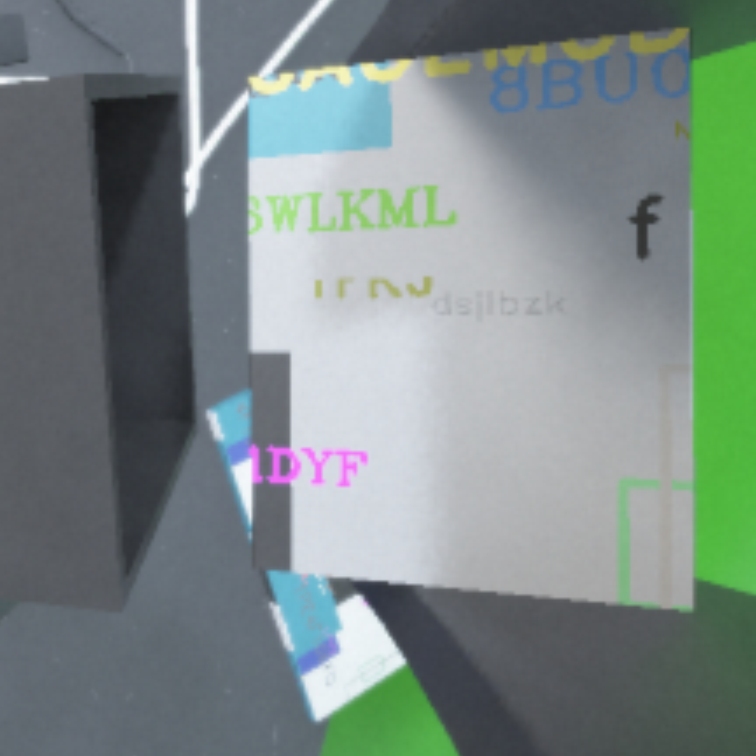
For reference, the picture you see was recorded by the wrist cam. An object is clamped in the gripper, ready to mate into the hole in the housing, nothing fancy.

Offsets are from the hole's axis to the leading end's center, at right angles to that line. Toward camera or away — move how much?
4.5 mm away from the camera.

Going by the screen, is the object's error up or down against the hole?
The error is down on the screen.
